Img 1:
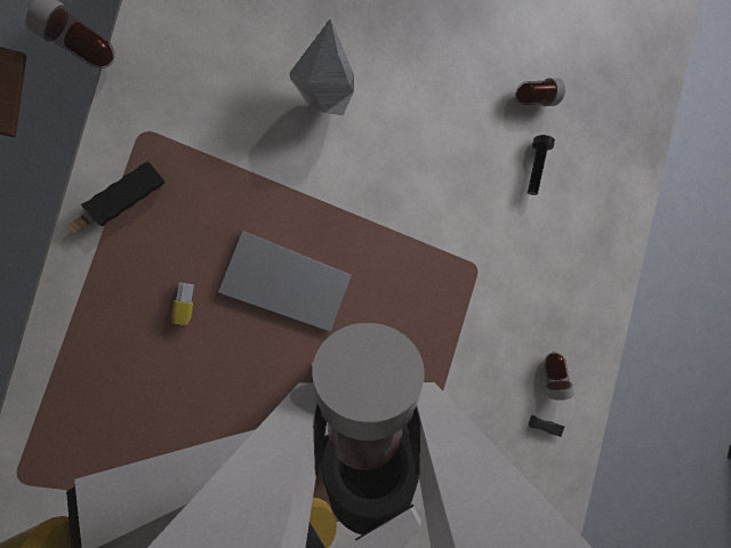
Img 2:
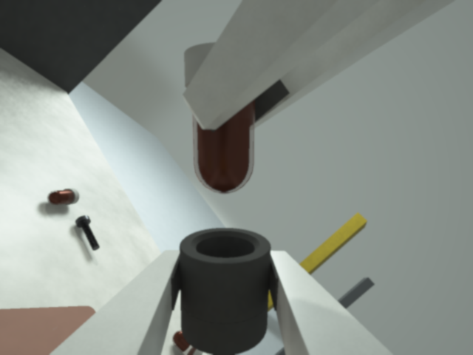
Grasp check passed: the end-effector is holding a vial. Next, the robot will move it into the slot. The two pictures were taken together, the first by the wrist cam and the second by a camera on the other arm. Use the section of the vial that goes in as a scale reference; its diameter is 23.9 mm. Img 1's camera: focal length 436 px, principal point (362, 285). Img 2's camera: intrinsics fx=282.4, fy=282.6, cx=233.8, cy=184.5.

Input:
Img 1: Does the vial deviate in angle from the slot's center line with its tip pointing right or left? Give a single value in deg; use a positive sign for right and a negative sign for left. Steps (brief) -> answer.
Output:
Tip at (364, 444)
50 mm back along its center line: (368, 372)
If it were straight, that would be at (362, 378)
The difference has a component of 5.6 px right
At about 3.87 px/mm, that's 5.6 / 3.87 = 1.4 mm
Its back end leans asin(1.4 / 50) = 2° that way, so its tip points left
So: -2

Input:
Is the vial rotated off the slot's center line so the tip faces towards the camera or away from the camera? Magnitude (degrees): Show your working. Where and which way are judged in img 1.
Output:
If it were straight, the vial would be seen about 18° from end-on
It's seen about 21° from end-on
Its back end leans 21 - 18 = 3° away from the camera, so its tip points towards the camera
So: Towards, 3 degrees

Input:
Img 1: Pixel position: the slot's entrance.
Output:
(370, 462)

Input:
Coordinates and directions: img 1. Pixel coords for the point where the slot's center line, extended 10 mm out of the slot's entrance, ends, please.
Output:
(370, 454)

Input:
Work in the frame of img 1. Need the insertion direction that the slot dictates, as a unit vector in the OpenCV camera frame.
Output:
[0.01, 0.62, 0.78]

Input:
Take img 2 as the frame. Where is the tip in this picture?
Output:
(223, 192)

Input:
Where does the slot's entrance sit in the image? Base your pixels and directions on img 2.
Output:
(225, 242)

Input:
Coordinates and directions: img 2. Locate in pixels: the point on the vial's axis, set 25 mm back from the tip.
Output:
(223, 129)

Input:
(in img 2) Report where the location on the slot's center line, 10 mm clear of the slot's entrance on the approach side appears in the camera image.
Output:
(225, 220)

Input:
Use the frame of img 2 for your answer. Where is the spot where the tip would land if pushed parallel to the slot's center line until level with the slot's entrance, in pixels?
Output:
(223, 244)

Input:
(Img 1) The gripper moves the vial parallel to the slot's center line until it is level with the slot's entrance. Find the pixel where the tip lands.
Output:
(364, 463)

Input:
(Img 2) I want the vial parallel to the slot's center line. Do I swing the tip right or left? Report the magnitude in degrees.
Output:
Left, 1 degree
